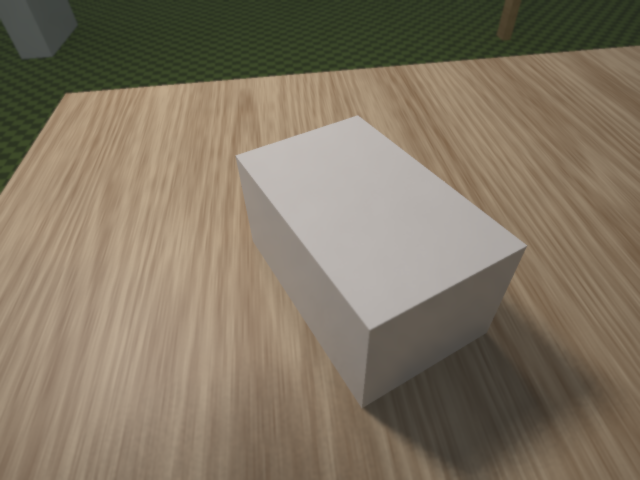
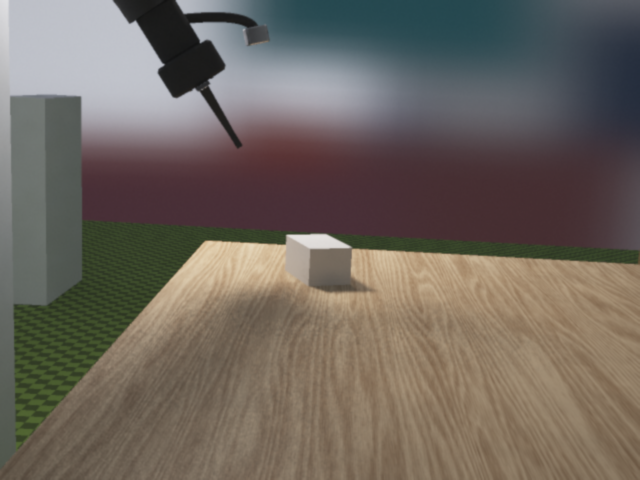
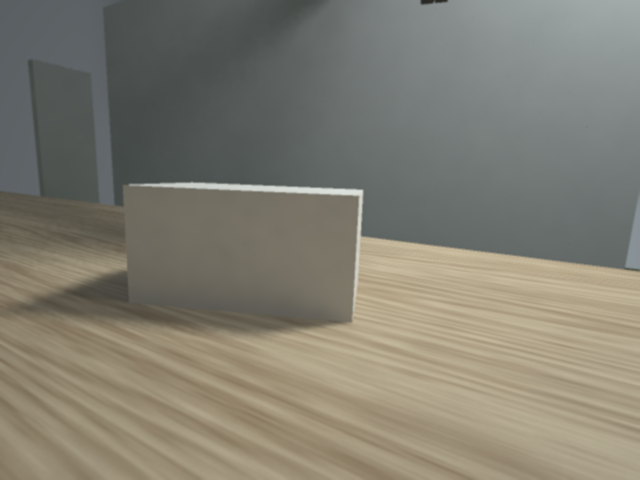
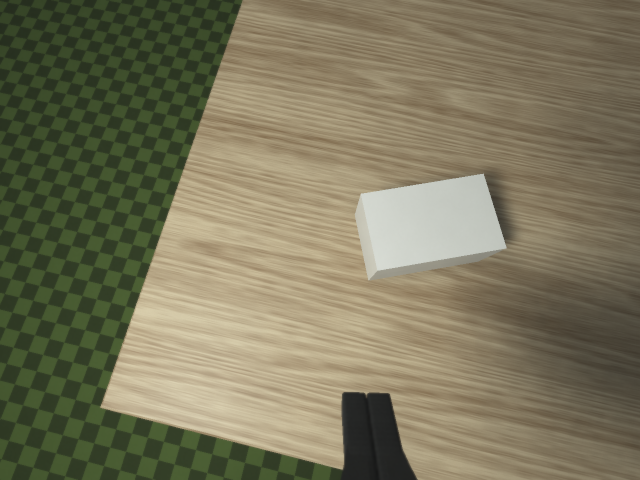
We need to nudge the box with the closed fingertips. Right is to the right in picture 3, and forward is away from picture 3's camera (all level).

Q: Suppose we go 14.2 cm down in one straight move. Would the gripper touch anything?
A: No.
